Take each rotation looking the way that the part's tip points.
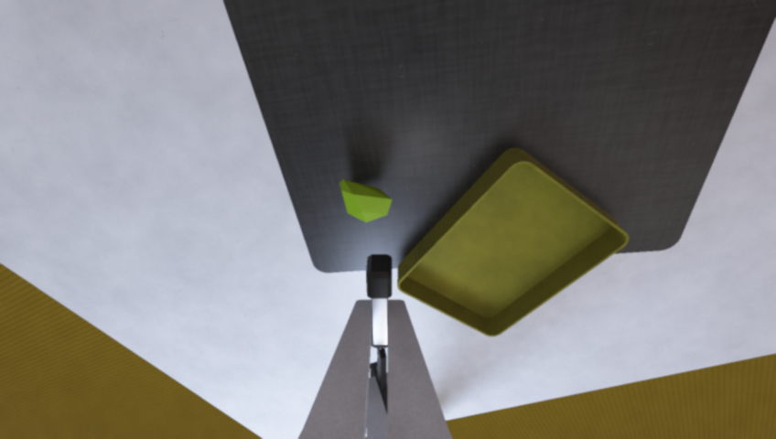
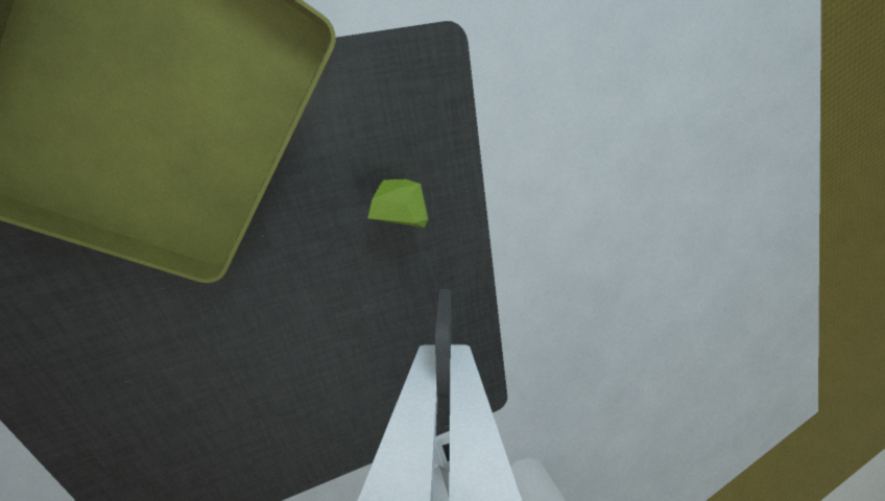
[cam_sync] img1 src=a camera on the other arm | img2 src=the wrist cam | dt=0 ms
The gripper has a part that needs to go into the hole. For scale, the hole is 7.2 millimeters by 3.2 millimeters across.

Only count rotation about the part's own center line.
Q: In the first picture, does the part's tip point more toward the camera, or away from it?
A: Toward
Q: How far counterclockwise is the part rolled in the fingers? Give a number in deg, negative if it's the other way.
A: -1.4
